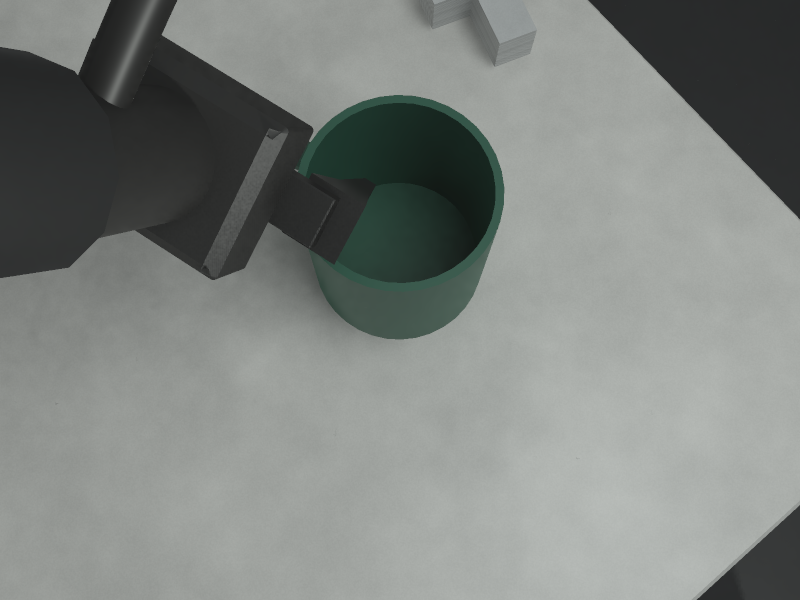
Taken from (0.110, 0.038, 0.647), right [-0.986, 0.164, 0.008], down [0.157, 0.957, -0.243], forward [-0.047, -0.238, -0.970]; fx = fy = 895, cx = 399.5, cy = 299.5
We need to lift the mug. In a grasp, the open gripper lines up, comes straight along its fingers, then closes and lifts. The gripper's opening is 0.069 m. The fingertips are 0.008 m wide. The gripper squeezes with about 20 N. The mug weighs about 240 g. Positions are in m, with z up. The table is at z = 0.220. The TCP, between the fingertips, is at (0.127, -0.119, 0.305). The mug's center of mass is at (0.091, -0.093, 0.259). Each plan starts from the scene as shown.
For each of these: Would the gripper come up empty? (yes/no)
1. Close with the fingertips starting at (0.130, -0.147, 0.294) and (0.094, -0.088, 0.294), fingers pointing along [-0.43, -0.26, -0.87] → no
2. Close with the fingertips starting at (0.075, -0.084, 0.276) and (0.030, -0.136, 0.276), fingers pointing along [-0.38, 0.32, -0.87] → no
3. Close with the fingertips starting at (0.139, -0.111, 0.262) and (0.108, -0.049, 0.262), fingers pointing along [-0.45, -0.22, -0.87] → yes
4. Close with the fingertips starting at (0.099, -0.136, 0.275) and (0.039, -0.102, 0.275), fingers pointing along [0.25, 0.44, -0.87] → yes
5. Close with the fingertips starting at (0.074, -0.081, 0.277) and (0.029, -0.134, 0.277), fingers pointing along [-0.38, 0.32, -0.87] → no
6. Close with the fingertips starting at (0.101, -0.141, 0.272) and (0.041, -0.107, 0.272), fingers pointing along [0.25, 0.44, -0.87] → yes
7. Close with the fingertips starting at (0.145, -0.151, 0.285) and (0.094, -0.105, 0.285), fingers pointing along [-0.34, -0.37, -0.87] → no
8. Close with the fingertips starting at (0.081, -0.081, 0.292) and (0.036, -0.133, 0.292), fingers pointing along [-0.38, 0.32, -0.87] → no
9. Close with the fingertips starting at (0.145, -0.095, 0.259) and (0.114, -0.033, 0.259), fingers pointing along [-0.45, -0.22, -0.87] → yes
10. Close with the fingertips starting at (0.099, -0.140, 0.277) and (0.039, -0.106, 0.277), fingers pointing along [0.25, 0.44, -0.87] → yes
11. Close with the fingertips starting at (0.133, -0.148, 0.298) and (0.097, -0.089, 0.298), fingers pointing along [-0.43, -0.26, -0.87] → no
